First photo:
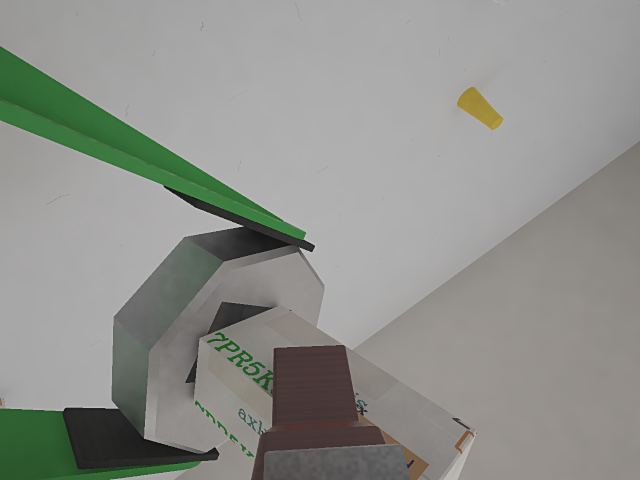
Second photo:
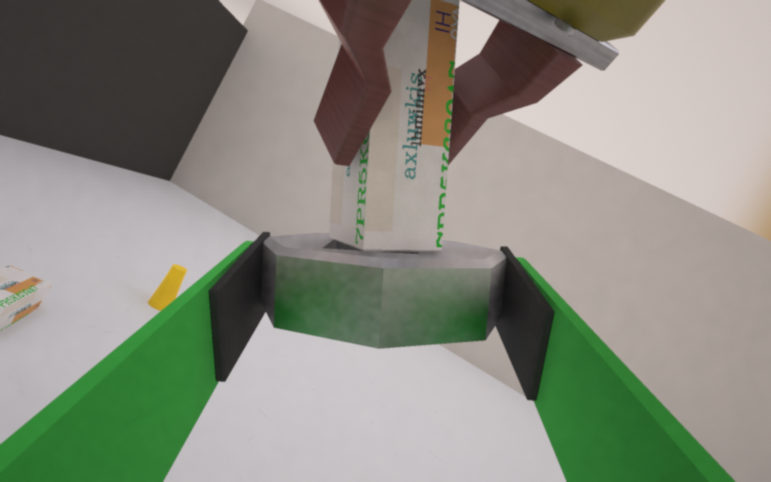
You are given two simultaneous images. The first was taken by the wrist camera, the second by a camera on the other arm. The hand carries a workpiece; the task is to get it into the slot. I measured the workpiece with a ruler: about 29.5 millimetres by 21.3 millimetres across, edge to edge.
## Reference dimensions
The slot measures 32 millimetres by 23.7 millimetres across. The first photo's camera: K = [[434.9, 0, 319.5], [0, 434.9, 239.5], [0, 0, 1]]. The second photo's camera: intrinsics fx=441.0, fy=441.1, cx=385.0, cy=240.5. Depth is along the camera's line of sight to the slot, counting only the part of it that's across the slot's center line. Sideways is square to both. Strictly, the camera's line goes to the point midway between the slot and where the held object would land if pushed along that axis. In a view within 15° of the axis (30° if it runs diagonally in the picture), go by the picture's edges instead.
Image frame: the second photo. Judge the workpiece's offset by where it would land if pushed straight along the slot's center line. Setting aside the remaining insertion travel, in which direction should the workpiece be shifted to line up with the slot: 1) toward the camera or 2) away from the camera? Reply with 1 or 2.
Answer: 2

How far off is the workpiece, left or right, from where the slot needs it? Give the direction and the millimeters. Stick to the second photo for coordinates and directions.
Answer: 2 mm right
